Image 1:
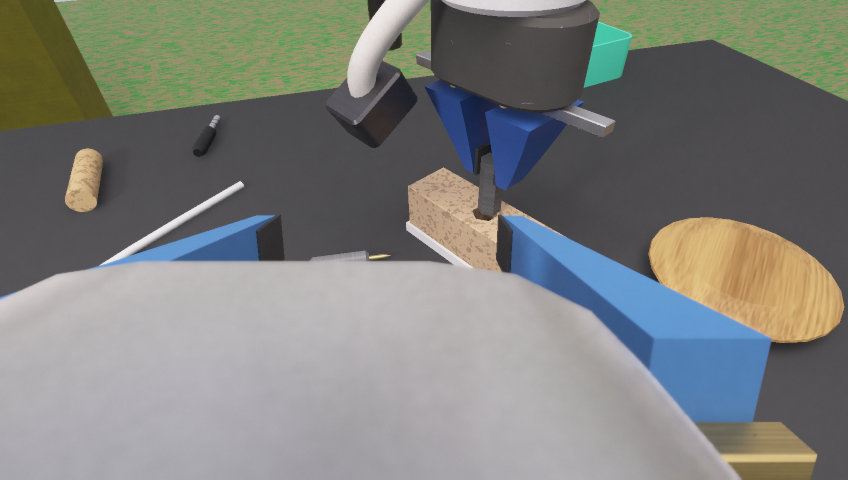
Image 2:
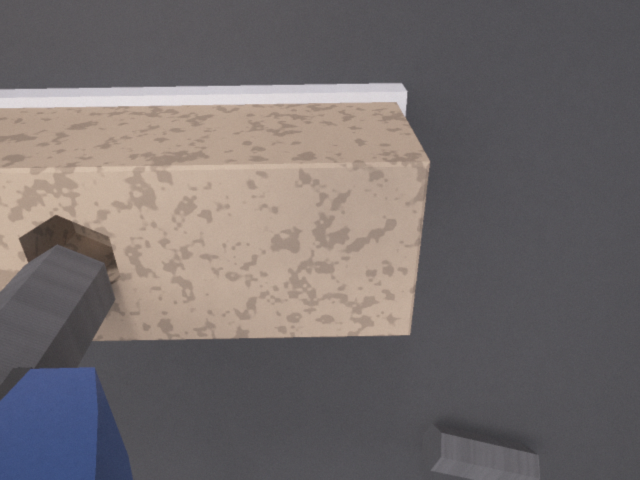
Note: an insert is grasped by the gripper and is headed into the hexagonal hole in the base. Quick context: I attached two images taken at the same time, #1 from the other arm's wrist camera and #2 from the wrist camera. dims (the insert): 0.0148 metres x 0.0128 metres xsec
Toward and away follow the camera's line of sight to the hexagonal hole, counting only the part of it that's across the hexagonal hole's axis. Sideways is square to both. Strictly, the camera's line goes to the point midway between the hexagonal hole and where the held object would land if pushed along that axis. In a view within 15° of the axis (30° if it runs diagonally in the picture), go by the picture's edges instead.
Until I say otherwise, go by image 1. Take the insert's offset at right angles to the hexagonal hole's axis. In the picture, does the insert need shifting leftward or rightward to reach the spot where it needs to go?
It needs shifting leftward.
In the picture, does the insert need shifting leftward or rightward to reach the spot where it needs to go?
It needs shifting leftward.
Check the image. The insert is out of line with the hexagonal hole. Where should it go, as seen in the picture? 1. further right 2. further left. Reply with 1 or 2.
2
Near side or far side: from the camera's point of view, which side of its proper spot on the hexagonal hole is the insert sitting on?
Far side
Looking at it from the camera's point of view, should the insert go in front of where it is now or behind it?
front
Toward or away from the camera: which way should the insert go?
Toward the camera
